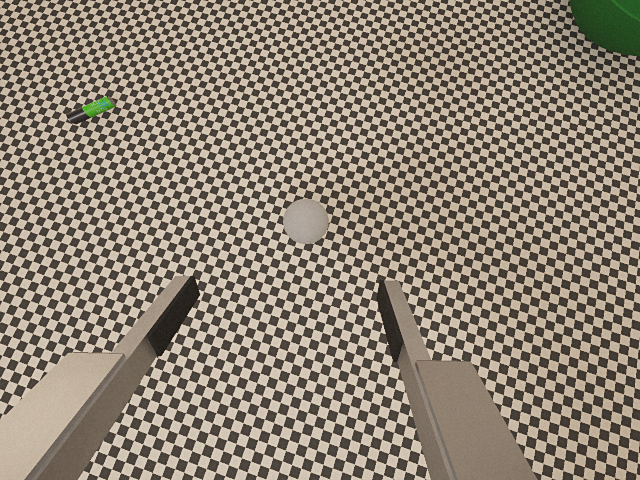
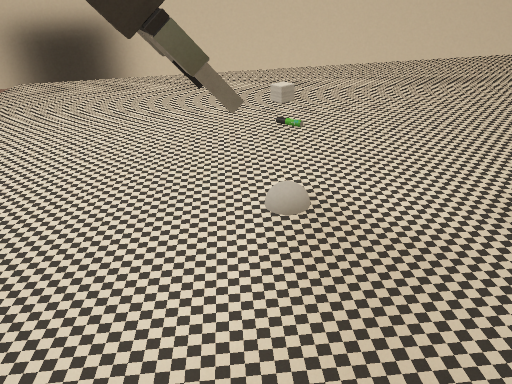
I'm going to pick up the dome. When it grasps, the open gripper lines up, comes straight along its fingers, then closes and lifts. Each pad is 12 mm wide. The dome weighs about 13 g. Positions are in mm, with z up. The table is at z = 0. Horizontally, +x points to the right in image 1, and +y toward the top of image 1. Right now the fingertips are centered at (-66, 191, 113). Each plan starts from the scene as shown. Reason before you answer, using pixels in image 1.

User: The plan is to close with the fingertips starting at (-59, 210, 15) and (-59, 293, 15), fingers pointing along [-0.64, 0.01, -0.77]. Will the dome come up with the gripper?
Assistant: Open fingertips: (310, 262) and (311, 173)
Their height above the table: 15 mm
Way in: clear.
The fingers overlap it by 7 mm from their tips.
They meet a corner or a slope.
That's too steep for friction to hold.
Answer: No

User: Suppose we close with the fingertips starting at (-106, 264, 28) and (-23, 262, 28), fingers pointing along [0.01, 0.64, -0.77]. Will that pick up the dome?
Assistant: Open fingertips: (256, 199) and (352, 201)
Their height above the table: 28 mm
Way in: clear.
Between the pads: nothing. They close 4 mm to the side of it.
Answer: No
